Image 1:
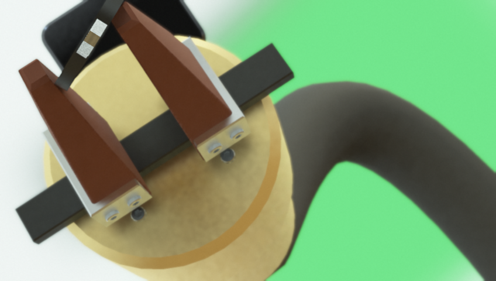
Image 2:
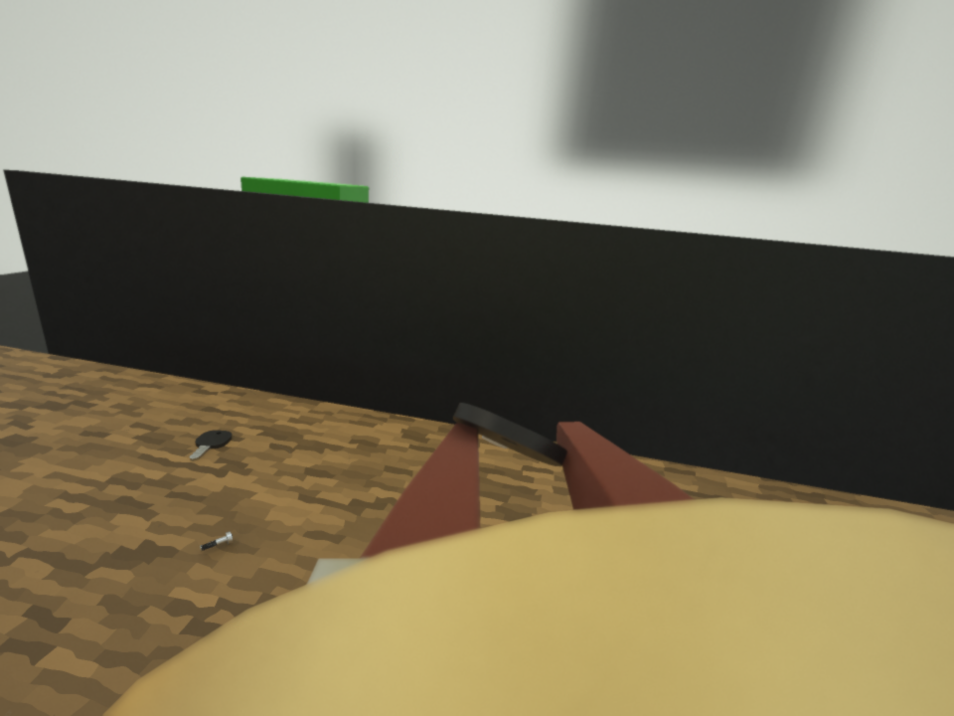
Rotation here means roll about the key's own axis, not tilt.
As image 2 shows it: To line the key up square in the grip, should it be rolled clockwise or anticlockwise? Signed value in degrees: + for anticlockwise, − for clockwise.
25.0
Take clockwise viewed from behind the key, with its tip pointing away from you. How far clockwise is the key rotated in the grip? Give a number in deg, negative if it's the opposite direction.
25.0
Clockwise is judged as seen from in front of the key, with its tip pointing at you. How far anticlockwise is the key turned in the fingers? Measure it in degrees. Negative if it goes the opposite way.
25.0
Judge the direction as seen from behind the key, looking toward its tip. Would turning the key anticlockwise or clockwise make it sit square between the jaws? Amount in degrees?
25.0 degrees anticlockwise
